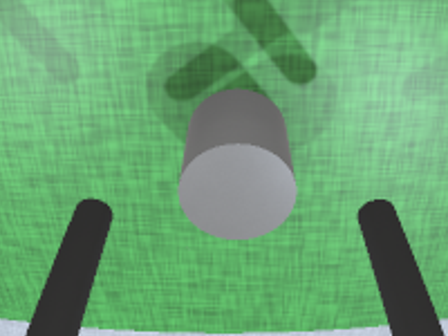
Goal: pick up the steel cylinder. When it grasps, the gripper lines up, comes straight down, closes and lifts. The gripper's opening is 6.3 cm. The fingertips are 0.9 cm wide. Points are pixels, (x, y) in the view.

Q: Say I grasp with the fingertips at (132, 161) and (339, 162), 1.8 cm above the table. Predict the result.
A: It's held firmly, and lifts cleanly.
